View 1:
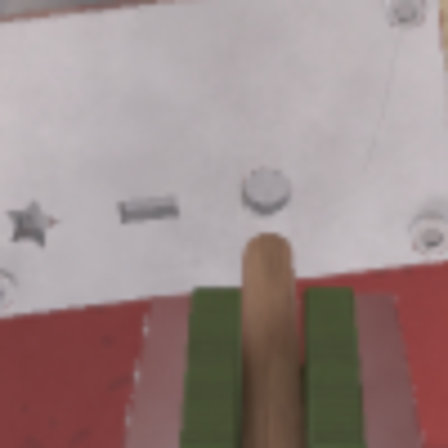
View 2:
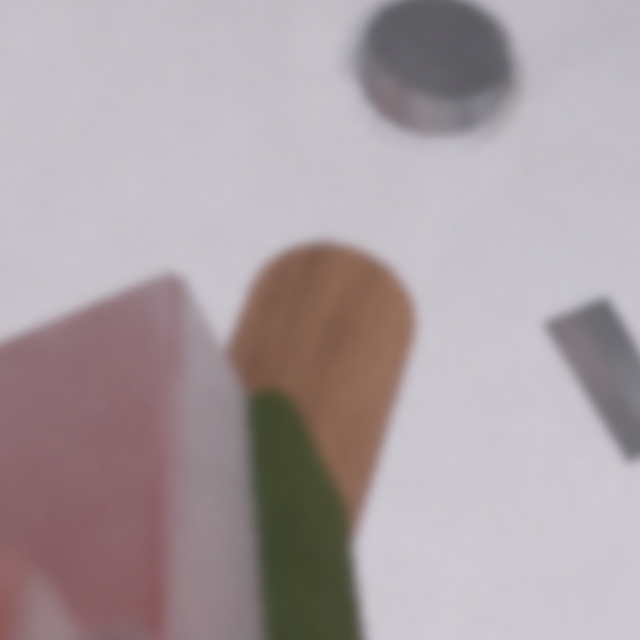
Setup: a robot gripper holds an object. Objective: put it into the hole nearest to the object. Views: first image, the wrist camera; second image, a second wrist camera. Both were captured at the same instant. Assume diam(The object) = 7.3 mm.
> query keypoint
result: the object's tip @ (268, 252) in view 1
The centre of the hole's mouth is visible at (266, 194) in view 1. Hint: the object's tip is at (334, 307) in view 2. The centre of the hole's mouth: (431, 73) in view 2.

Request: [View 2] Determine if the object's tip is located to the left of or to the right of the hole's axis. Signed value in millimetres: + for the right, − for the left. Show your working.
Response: Tip at (334, 307), hole at (431, 73)
Gap along the axis ≈ 21.9 mm
Pushed straight in, it lands at (411, 72)
Its miss has a component of 19.4 px to the left
Scale that way ≈ 21.19 px/mm
Offset = 19.4 / 21.19 = 0.9 mm
Final answer: -0.9

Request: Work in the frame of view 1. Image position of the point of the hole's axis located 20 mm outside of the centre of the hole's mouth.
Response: (265, 252)

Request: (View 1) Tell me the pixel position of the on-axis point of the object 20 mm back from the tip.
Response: (270, 325)

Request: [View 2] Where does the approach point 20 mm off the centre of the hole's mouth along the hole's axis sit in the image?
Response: (364, 285)

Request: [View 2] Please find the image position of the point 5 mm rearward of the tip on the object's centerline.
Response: (314, 367)

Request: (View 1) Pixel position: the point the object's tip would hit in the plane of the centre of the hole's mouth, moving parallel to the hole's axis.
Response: (268, 189)
